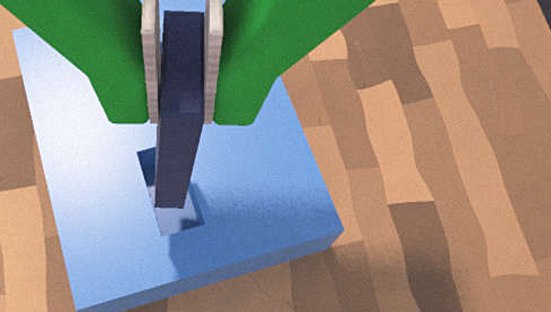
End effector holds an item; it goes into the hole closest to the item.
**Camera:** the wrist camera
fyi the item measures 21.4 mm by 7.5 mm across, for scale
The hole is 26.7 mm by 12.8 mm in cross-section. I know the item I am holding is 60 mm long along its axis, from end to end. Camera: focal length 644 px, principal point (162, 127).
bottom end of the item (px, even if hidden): (169, 169)
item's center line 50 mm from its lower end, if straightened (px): (166, 78)
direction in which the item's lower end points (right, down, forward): [-0.03, 0.38, 0.93]
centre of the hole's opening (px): (169, 187)
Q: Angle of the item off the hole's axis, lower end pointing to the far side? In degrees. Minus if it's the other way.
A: 2
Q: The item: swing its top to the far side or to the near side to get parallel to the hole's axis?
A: far side
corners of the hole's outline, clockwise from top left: (136, 151), (177, 140), (205, 224), (161, 237)
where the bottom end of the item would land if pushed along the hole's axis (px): (170, 190)
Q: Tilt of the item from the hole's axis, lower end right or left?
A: left
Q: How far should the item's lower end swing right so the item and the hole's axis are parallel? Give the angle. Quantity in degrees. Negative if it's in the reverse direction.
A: 3
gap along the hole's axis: 17 mm
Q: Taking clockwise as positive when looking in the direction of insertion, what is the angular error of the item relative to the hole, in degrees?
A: 18°
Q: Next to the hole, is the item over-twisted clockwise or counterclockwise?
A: clockwise
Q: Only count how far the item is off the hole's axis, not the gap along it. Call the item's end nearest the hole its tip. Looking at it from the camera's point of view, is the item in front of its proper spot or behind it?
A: front
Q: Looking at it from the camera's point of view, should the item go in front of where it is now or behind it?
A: behind
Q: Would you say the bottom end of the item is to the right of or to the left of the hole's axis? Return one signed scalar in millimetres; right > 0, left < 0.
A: 0
